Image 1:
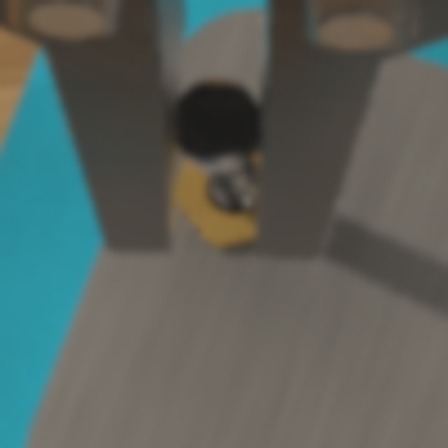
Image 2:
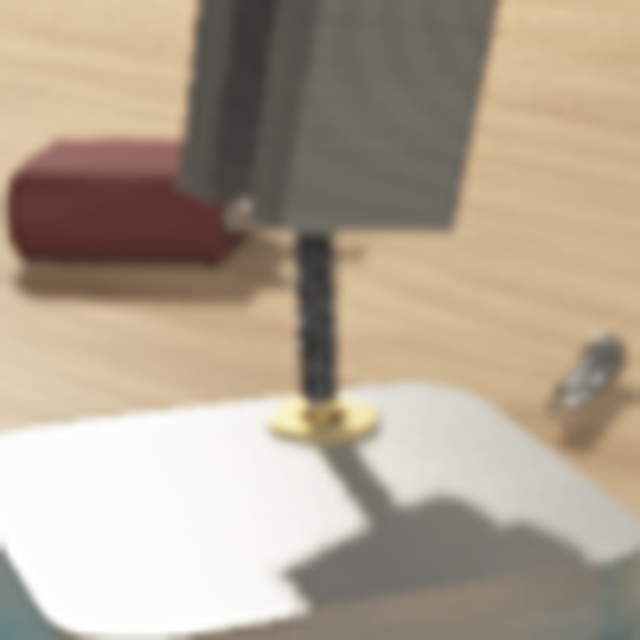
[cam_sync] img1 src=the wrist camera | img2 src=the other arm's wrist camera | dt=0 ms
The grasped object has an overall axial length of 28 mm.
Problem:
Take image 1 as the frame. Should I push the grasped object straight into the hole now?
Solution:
Yes. It's lined up and straight, so slide it straight in.
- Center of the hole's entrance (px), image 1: (235, 185)
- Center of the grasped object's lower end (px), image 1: (235, 186)
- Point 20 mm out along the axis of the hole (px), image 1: (221, 141)
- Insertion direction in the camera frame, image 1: [0.06, 0.20, 0.98]
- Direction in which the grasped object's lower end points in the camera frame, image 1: [0.05, 0.20, 0.98]
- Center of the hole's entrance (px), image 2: (322, 414)
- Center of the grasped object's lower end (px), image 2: (319, 399)
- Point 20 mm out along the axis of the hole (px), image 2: (316, 235)
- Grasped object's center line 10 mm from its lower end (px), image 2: (316, 310)
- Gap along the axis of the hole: 1.8 mm
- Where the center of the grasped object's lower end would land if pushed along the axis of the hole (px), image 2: (320, 415)
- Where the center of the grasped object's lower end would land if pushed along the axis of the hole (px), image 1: (236, 189)
